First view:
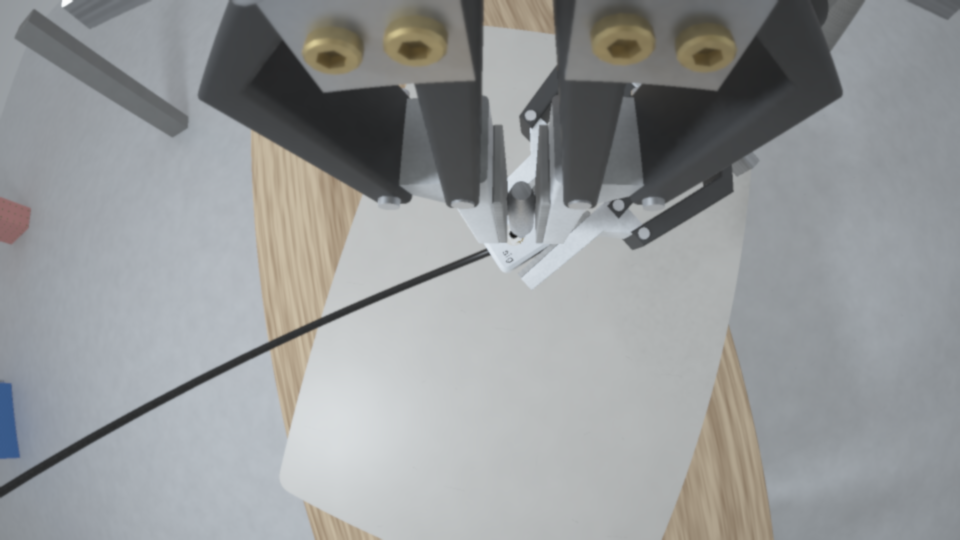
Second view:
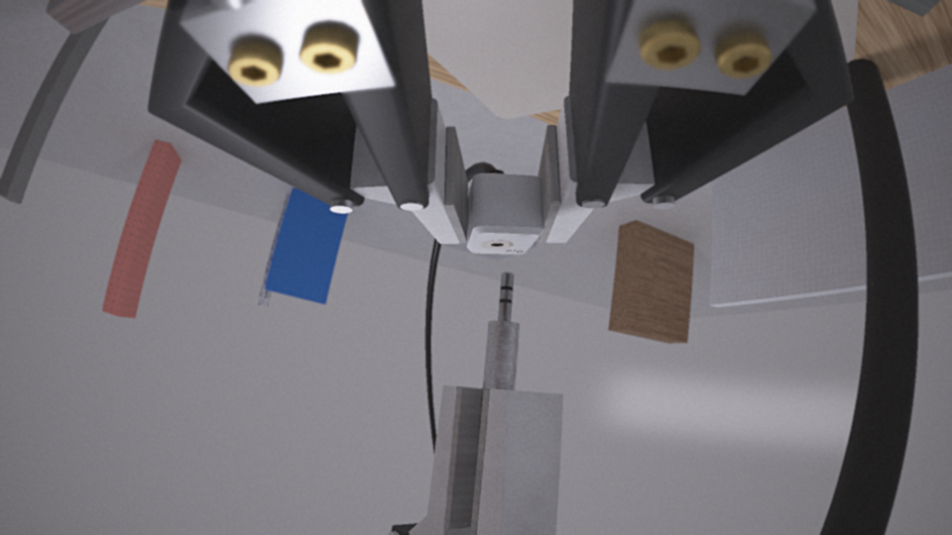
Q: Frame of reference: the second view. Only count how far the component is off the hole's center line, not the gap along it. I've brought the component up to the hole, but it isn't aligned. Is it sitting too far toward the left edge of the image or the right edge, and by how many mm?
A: The right edge, 3 mm
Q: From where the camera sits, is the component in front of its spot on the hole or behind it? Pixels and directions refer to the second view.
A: in front
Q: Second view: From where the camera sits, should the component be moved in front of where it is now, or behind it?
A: behind
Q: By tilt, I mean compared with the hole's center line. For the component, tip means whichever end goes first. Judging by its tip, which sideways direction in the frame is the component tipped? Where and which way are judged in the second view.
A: Right
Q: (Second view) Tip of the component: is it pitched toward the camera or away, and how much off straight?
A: Away, 4°
